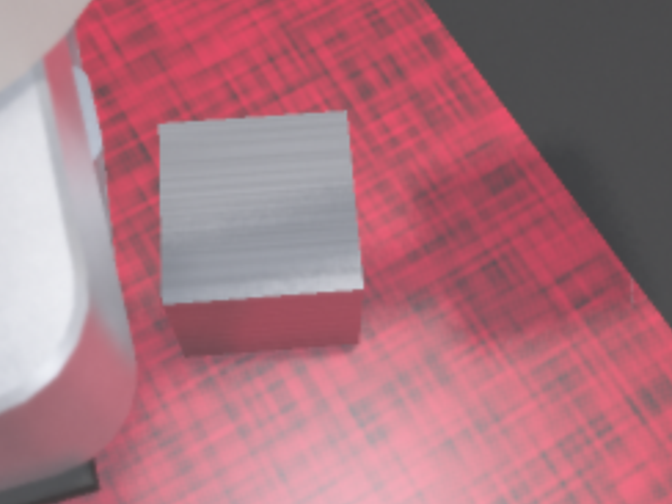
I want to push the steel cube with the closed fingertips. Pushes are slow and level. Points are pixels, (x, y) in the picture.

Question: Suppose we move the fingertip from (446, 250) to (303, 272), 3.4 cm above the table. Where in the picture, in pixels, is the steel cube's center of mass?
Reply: (263, 238)

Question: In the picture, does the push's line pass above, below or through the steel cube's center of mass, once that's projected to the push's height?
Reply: Below it

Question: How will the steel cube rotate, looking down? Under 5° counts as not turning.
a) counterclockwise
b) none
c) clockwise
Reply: c
